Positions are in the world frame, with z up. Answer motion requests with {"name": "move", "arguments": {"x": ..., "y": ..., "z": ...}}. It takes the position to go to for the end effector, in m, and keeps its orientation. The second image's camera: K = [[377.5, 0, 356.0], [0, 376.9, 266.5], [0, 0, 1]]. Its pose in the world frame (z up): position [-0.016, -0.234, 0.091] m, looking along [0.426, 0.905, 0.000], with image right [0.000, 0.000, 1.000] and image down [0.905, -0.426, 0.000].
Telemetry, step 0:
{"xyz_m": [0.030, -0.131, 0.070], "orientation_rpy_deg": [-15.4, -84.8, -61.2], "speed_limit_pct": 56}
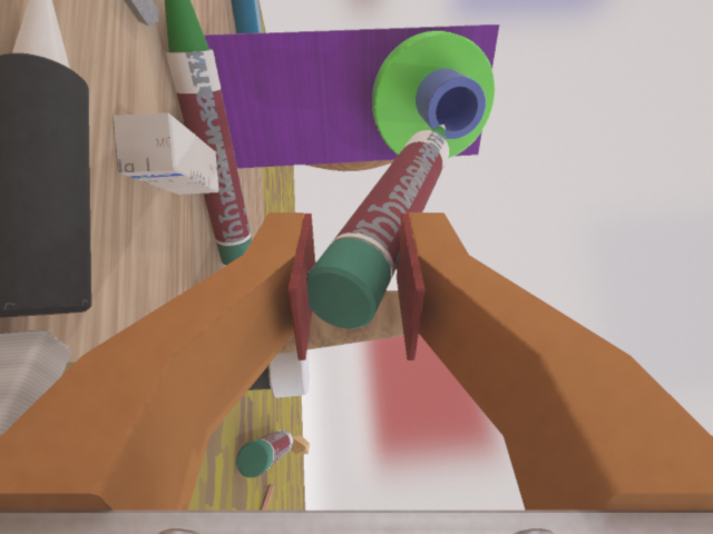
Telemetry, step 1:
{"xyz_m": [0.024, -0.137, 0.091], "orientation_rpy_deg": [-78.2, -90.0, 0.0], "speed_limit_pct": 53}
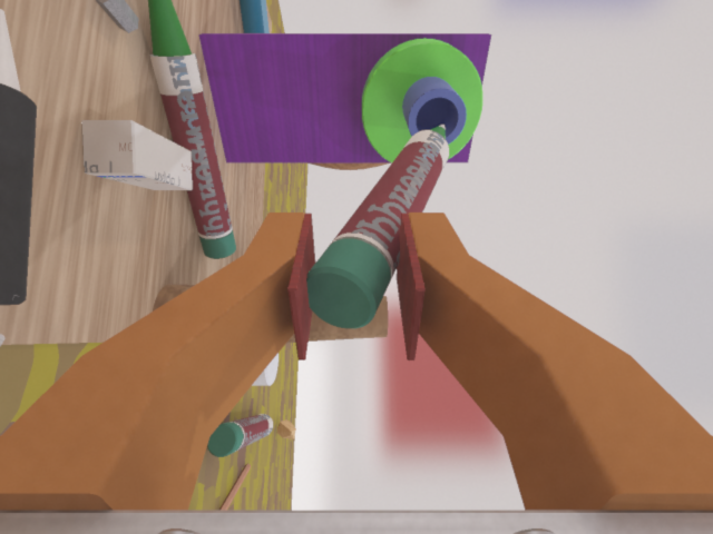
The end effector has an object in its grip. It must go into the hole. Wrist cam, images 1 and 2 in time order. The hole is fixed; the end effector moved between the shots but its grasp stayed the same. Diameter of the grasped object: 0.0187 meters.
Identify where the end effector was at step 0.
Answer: [0.030, -0.131, 0.070]
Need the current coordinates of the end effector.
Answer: [0.024, -0.137, 0.091]
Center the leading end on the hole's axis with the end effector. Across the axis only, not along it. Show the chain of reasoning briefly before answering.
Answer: Now at [0.024, -0.137, 0.091]
Move by [-0.001, 0.000, -0.001]
x: 0.024 - 0.001 = 0.023
y: -0.137 + 0.000 = -0.137
z: 0.091 - 0.001 = 0.090
Answer: {"name": "move", "arguments": {"x": 0.023, "y": -0.137, "z": 0.090}}
